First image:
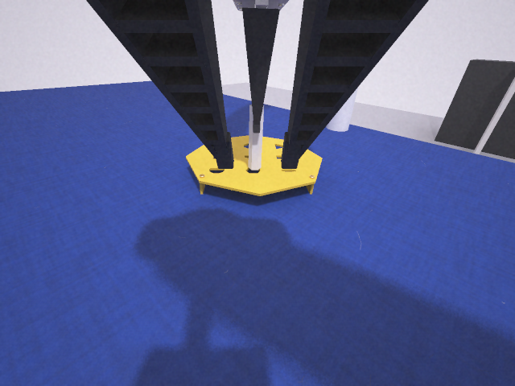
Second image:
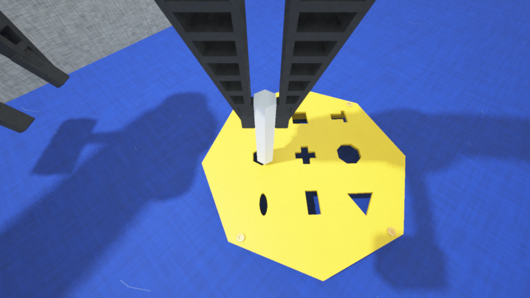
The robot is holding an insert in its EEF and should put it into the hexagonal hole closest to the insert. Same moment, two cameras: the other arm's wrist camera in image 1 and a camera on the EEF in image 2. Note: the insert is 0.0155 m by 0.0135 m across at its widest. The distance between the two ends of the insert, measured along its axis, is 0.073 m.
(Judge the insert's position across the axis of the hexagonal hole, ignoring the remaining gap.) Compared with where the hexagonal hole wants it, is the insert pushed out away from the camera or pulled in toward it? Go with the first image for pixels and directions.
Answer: Pushed out

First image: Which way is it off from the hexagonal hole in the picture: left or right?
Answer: Right

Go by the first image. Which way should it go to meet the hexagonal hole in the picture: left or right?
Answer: Left

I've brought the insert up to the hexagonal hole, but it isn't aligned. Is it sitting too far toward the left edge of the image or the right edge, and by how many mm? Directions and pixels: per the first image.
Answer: The right edge, 1.7 mm
